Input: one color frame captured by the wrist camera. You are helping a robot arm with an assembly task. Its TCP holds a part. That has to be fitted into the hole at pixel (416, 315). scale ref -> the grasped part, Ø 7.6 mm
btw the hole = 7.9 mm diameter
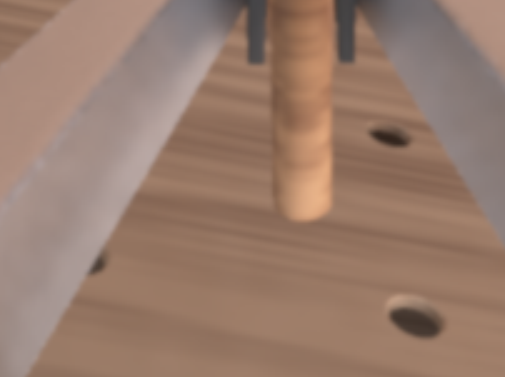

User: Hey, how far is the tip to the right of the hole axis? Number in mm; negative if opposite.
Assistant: -19
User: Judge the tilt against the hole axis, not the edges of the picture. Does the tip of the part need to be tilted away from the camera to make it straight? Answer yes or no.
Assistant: no
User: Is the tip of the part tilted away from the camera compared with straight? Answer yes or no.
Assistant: yes
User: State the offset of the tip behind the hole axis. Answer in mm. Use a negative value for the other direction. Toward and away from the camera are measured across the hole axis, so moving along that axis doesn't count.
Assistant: -10
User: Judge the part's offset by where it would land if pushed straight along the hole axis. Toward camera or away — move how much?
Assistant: 10 mm away from the camera.
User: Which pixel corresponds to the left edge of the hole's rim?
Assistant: (389, 306)
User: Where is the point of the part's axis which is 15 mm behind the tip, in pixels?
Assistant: (301, 104)
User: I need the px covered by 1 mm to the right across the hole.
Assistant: 7.3
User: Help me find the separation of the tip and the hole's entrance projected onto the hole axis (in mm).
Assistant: 18
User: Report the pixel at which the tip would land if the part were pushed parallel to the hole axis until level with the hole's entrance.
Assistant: (273, 317)
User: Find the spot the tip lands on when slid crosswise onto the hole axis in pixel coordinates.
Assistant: (448, 209)
